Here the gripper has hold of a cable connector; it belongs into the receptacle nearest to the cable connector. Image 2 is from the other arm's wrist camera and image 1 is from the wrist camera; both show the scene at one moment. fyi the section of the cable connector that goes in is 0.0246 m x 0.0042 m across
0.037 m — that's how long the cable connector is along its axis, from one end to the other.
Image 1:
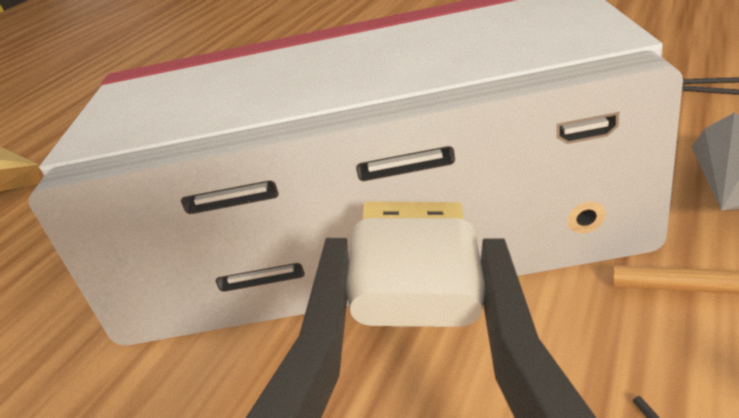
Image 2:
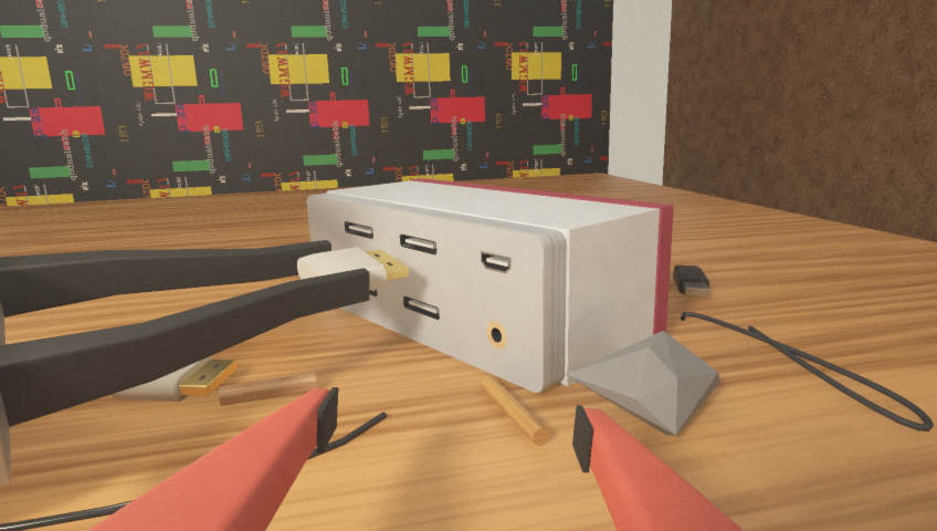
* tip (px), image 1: (412, 208)
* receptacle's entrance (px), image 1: (405, 163)
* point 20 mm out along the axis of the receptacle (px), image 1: (414, 205)
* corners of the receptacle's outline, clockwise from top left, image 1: (357, 165), (451, 146), (453, 162), (360, 180)
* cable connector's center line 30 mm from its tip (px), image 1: (414, 287)
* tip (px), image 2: (394, 262)
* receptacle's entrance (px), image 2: (417, 244)
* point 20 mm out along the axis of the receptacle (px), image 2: (378, 252)
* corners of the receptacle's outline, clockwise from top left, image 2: (400, 234), (435, 242), (436, 254), (400, 245)
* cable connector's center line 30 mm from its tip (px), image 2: (327, 274)
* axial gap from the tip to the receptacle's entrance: 12.4 mm
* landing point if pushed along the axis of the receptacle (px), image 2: (417, 257)
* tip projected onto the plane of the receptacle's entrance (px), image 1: (407, 182)
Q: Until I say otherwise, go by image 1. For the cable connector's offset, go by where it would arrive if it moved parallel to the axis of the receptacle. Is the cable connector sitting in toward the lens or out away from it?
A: out
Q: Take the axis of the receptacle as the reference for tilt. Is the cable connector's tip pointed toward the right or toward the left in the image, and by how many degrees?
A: Toward the right, 5°
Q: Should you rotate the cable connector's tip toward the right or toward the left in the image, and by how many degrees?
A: Toward the left, 5°
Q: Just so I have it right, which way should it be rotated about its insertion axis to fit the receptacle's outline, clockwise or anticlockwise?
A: Anticlockwise
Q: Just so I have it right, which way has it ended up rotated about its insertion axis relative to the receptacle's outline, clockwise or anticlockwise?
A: Clockwise
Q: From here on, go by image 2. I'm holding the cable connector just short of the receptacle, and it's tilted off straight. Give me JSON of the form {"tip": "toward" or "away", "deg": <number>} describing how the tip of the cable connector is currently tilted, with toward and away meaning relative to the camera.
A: {"tip": "toward", "deg": 5}
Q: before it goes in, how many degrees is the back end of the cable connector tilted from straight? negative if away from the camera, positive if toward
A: -5°
